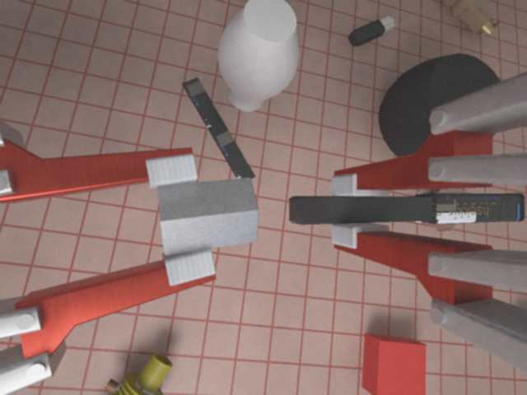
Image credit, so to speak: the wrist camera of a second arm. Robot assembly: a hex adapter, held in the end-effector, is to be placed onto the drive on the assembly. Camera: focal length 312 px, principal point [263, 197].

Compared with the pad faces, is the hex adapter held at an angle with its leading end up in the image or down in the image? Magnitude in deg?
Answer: Down, 5 degrees
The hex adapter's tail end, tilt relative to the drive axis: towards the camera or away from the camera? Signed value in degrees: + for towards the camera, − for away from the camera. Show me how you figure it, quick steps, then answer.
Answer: If it were straight, the hex adapter would be seen about 74° from end-on
It's seen about 76° from end-on
Its tail end leans 76 - 74 = 2° away from the camera, so its leading end points towards the camera
Answer: -2
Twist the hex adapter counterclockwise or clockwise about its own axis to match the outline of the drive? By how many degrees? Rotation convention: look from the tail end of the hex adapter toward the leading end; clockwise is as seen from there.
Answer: Clockwise, 1 degree
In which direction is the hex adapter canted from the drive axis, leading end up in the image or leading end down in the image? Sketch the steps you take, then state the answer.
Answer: Leading end at [249, 209]
30 mm back along its center line: [173, 218]
If it were straight, that would be at [172, 210]
The difference has a component of 7.9 px down in the image
At about 2.65 px/mm, that's 7.9 / 2.65 = 3.0 mm
Its tail end leans asin(3.0 / 30) = 6° that way, so its leading end points up in the image
Answer: Up
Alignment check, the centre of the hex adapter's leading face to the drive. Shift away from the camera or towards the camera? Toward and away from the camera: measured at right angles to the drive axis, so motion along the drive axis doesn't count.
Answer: Away
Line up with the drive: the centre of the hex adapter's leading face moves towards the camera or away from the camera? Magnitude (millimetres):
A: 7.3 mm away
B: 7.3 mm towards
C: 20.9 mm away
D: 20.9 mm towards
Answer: A
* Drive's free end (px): [292, 210]
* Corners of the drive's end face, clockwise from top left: [288, 198], [297, 198], [297, 222], [288, 220]
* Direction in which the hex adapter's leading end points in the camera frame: [0.95, -0.10, 0.29]
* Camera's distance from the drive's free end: 14.1 cm
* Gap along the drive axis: 22.3 mm
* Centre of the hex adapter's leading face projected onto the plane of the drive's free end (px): [299, 208]
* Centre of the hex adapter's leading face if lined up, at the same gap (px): [244, 210]
